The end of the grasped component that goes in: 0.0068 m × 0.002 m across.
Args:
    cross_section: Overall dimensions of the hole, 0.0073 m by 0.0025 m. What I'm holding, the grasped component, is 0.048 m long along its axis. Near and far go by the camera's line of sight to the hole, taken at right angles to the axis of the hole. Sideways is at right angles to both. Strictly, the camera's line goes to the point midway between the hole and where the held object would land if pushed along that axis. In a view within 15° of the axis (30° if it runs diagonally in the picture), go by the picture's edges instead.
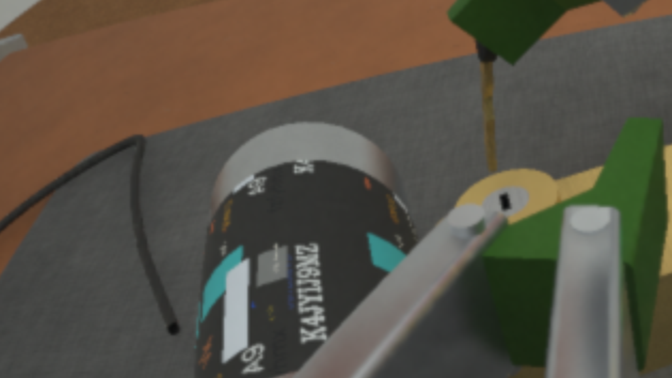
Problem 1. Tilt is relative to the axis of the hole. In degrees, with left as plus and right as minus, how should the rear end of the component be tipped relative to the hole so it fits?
+13.1°
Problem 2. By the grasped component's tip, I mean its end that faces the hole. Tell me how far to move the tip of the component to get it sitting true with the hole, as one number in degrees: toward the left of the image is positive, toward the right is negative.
-13.1°
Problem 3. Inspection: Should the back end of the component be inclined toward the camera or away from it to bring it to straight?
The back end should be inclined 7.4° toward the camera.
